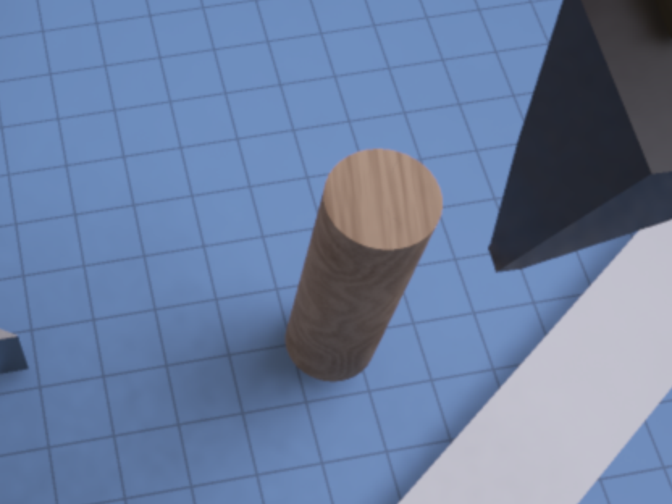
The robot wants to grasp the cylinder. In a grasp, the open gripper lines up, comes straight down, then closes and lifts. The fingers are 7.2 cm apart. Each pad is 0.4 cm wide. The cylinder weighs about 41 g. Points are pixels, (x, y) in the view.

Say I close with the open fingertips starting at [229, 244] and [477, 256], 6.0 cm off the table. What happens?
It's held firmly, and lifts cleanly.
